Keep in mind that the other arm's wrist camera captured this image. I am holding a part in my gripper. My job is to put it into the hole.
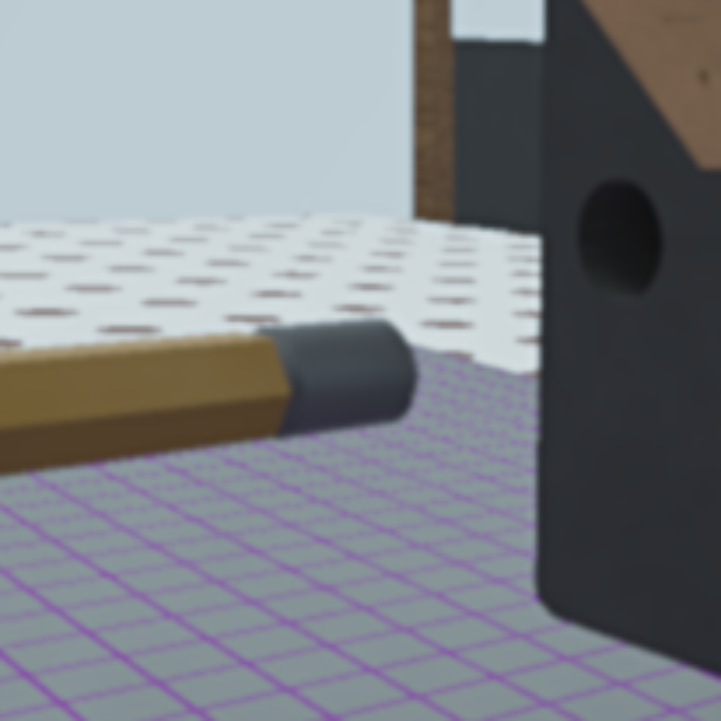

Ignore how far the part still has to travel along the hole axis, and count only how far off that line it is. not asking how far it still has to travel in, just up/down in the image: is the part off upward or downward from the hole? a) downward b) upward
a
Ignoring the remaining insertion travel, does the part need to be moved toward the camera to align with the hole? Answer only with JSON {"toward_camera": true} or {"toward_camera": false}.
{"toward_camera": true}
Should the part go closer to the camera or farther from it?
Closer
